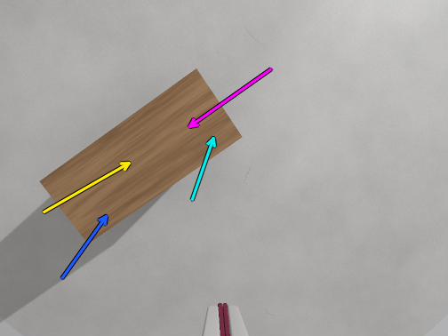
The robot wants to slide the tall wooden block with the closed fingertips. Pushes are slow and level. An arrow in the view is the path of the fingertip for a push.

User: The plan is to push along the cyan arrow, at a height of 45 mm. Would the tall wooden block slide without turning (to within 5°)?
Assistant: No
